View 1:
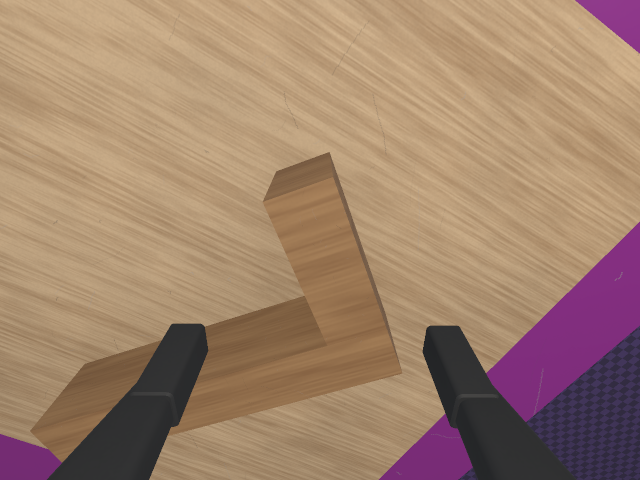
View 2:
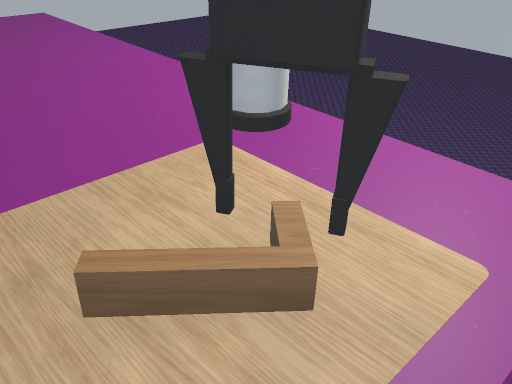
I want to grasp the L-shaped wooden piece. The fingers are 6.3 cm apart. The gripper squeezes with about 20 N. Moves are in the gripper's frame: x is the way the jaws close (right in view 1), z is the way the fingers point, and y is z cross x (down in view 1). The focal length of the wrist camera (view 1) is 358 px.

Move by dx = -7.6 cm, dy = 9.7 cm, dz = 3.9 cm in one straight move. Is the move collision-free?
No.

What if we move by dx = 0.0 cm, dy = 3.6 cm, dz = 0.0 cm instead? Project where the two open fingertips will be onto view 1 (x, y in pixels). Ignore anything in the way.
(219, 423) and (409, 424)

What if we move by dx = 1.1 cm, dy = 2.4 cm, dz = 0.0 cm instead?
(250, 398) and (447, 399)

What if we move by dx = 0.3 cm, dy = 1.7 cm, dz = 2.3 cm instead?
(237, 332) and (407, 334)

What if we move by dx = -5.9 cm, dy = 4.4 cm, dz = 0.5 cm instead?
(58, 427) and (237, 428)
